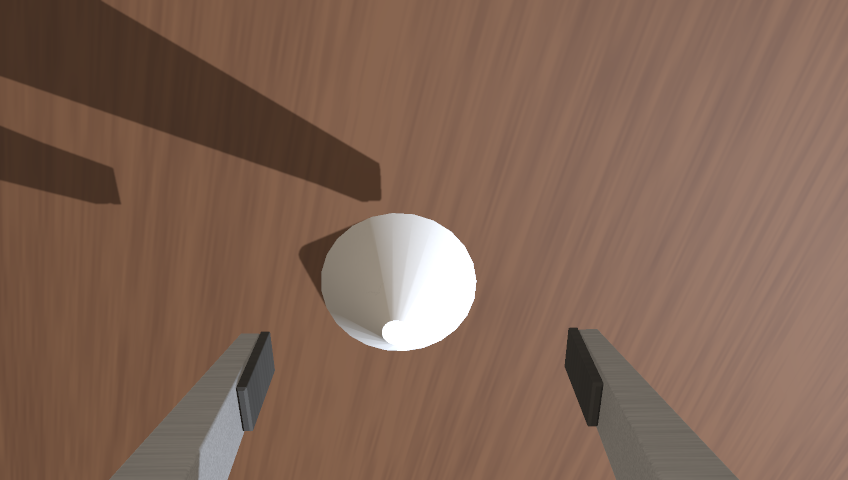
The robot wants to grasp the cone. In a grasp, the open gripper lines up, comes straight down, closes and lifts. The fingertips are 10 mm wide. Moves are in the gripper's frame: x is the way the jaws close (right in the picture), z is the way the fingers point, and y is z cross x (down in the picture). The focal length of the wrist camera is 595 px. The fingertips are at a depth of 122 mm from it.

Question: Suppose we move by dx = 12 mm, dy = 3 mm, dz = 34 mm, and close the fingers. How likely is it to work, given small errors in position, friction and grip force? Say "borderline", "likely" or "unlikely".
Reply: borderline
